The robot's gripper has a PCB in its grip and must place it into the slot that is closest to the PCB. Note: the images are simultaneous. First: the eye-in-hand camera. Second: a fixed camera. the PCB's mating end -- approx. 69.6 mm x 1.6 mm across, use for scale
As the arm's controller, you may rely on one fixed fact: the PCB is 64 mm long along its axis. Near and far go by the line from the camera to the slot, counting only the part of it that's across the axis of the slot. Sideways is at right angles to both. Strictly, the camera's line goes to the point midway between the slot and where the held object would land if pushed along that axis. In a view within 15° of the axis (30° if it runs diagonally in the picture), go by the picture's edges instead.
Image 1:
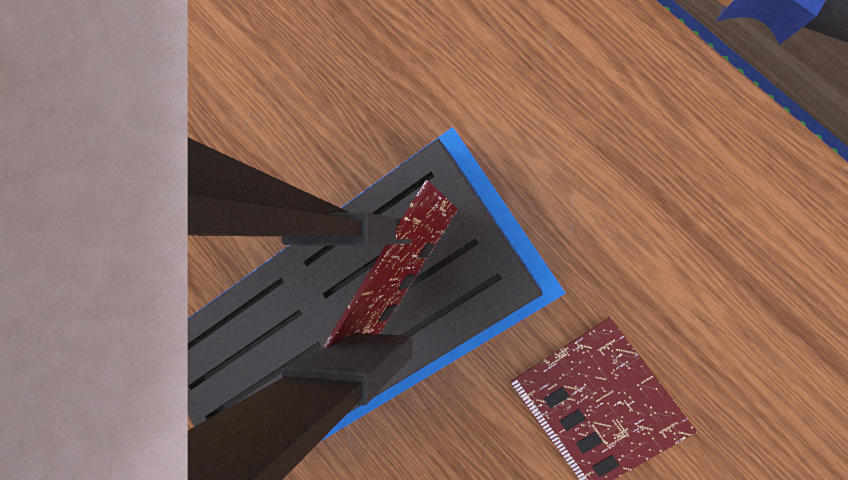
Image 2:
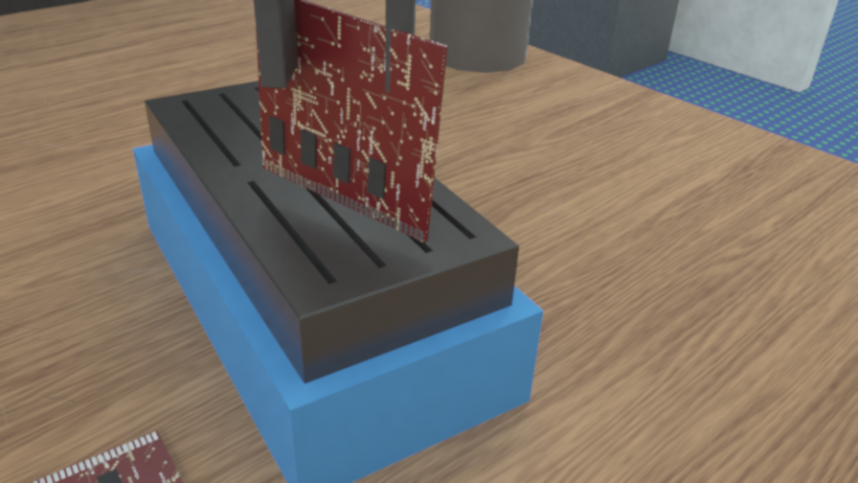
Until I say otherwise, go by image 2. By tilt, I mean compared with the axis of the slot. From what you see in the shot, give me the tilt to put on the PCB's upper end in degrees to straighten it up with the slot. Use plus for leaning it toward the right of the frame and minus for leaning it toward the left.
-2.6°
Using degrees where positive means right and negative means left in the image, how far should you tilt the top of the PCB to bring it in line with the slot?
-2.6°
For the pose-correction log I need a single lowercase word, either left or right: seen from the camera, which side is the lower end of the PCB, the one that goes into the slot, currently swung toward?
left
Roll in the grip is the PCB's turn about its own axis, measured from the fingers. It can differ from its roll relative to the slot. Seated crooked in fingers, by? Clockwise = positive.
+31.9°
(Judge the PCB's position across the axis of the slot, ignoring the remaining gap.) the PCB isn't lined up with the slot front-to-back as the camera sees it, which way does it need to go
back, away from the camera
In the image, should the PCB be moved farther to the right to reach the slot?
No
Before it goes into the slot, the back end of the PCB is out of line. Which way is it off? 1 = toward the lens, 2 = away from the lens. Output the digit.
1
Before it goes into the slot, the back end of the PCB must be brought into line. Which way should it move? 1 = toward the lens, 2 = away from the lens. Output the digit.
2
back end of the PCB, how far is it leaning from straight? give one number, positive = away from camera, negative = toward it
-2.0°
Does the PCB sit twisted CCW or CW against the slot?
It sits twisted 24.7° CCW.
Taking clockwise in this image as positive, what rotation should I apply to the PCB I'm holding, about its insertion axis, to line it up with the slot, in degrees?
+24.7°
